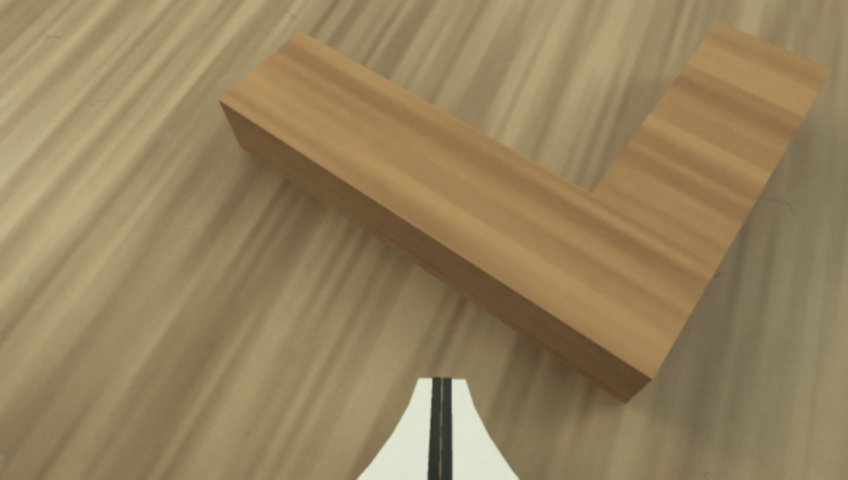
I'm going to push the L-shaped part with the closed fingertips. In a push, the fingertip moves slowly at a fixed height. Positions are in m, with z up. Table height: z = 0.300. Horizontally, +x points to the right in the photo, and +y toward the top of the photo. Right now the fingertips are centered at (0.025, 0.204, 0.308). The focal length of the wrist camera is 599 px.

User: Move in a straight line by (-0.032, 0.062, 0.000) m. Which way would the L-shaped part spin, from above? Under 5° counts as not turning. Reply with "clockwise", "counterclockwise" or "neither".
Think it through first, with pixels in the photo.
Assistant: The push goes from (441, 412) to (285, 112).
In the photo, it goes mostly up.
The center of mass is at (541, 180).
The push's line passes left of the center of mass.
Pushing up, left of the center of mass, turns it clockwise.
Answer: clockwise
